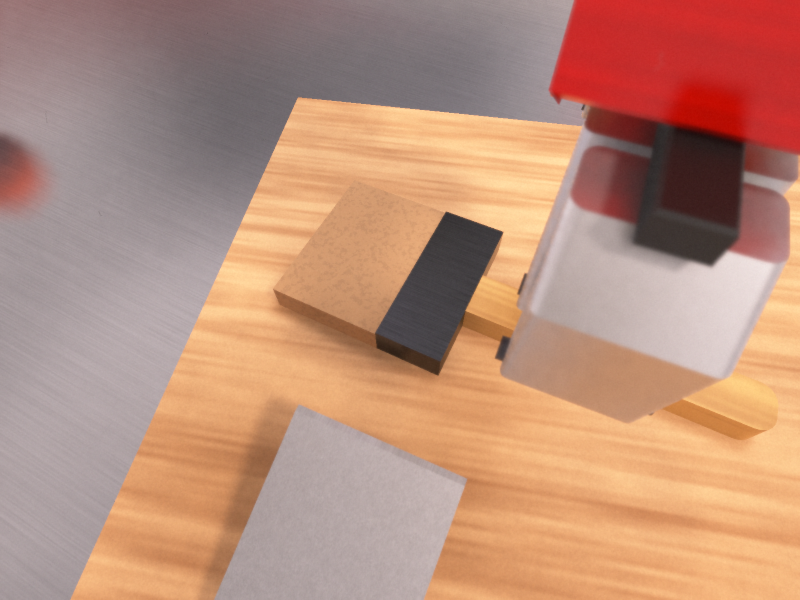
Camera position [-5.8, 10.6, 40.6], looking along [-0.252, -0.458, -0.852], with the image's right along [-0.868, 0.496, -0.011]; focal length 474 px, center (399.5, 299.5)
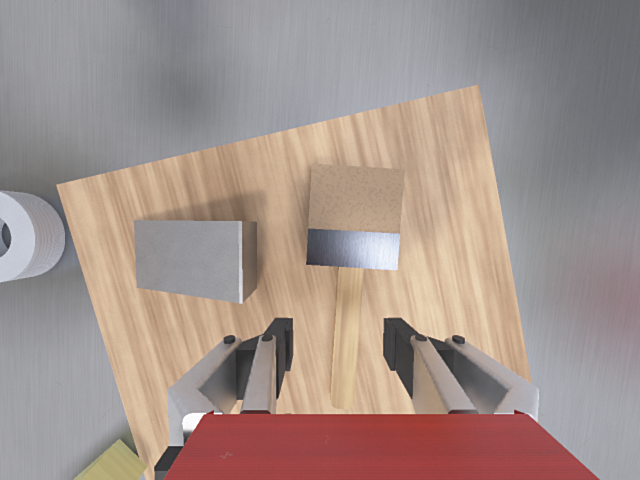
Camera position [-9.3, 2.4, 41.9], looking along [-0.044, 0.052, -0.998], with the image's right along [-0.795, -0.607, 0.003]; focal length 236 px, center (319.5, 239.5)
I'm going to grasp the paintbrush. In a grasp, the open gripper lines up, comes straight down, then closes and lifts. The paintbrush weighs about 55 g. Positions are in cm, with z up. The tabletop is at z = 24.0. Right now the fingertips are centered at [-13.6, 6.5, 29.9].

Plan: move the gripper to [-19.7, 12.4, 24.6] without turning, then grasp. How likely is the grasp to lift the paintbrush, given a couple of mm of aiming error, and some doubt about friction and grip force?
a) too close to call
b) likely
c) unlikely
a
